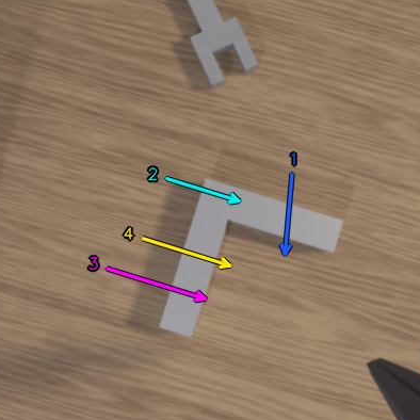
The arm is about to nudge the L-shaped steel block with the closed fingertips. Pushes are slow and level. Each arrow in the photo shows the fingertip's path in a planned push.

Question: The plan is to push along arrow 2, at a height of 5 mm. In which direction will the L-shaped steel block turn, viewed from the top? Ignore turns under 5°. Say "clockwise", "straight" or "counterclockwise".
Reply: clockwise
